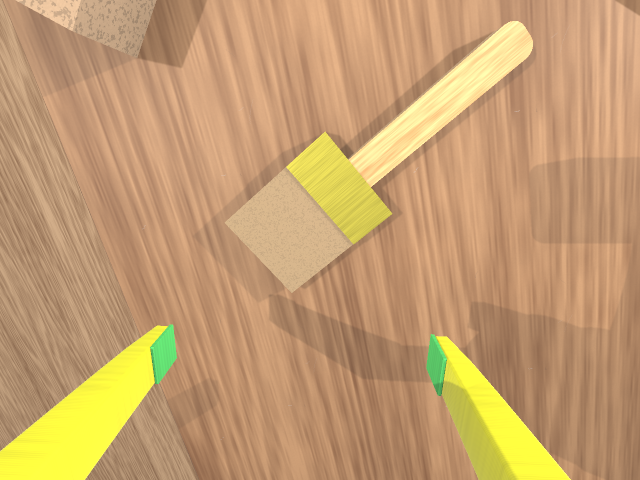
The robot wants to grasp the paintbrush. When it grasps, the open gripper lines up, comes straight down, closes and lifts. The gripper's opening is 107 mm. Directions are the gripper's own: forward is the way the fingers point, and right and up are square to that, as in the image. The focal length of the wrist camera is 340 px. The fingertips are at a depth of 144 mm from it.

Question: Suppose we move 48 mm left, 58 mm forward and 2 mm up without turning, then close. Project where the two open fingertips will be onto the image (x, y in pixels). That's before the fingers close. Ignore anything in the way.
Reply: (137, 279) and (318, 286)

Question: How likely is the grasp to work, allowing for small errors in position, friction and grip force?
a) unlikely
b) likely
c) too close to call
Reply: a

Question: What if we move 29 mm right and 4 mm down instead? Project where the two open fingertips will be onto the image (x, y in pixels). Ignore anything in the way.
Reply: (242, 351) and (495, 361)
